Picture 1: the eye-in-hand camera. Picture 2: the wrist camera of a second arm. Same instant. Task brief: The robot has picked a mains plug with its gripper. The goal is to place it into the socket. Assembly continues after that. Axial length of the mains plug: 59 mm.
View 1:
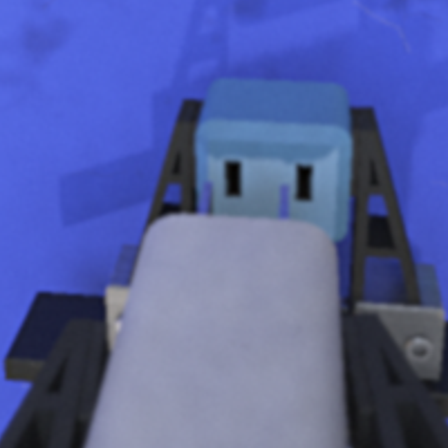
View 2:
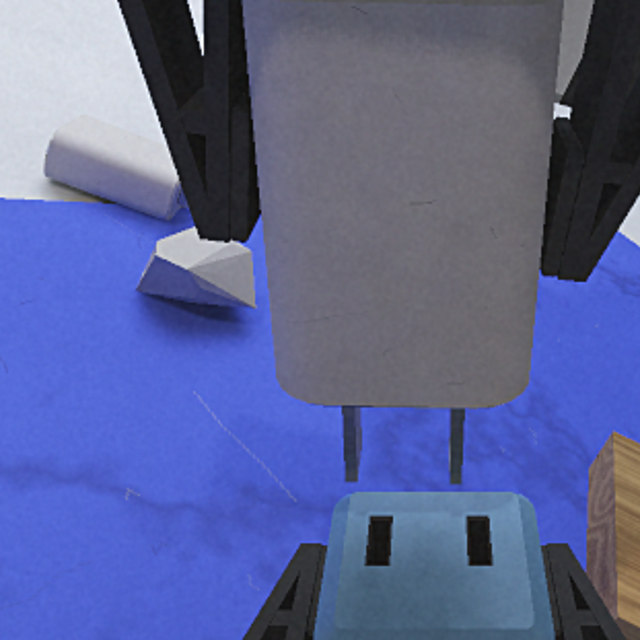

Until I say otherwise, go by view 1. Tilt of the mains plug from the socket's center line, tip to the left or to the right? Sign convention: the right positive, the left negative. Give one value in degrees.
-1
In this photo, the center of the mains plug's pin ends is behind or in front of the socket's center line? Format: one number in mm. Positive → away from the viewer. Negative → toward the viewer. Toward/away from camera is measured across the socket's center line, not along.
-2.8
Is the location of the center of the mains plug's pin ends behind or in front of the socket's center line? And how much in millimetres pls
2.8 mm in front
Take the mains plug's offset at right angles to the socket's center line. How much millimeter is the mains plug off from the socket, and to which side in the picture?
3.4 mm to the left
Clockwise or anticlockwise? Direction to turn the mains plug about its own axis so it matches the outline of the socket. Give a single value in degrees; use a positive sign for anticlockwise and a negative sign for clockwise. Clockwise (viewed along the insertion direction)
0
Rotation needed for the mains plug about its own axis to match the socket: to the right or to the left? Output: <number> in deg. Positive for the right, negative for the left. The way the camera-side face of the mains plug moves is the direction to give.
0
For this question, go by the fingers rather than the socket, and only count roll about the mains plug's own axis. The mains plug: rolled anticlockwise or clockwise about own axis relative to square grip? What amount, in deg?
0°
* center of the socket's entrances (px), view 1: (268, 180)
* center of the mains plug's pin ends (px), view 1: (246, 197)
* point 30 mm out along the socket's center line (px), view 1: (255, 305)
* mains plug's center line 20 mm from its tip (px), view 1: (237, 283)
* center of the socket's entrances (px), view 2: (429, 539)
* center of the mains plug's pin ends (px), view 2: (404, 467)
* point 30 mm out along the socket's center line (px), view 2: (428, 343)
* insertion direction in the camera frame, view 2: [0.00, 0.90, 0.44]
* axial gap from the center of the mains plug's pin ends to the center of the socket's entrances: 9.2 mm
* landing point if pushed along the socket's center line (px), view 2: (405, 520)
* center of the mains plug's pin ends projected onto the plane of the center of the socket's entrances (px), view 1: (251, 165)
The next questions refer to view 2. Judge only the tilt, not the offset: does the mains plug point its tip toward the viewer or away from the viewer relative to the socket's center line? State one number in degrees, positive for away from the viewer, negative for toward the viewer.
0
